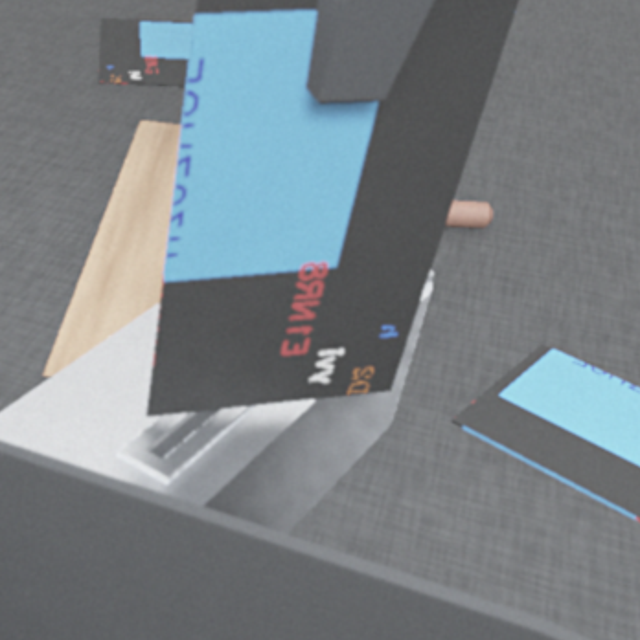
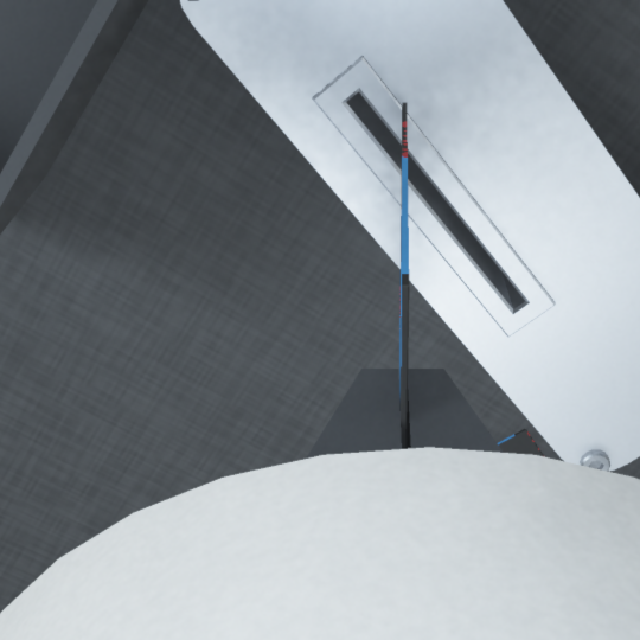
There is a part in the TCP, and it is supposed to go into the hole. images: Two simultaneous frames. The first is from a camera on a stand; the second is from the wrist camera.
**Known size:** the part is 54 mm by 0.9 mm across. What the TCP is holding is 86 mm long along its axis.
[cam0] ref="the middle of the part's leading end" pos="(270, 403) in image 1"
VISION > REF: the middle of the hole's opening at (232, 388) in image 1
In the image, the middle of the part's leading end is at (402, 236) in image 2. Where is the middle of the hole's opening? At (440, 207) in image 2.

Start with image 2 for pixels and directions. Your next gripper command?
Tilt the part's tail end 2.3 degrees right, pivoting on its tip. Turn it 38.6 degrees counterclockwise, as seen from its tail end. Move the part 8 mm right and 4 mm to the near side. Then slide it straight in.
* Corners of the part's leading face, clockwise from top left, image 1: (152, 414), (383, 390), (384, 392), (153, 417)
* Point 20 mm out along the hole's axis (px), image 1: (245, 310)
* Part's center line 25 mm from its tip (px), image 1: (292, 306)
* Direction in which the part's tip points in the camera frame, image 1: [-0.04, 0.75, 0.66]
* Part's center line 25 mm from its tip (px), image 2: (402, 286)
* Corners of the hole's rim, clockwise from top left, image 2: (345, 103), (358, 92), (526, 302), (513, 311)
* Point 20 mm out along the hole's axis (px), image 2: (448, 244)
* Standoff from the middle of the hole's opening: 1 mm
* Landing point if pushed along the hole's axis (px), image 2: (402, 234)
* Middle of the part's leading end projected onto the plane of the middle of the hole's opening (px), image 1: (269, 407)

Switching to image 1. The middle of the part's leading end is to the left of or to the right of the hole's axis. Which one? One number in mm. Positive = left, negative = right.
-8

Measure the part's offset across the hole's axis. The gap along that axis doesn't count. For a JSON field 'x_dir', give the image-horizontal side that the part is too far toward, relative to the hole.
right
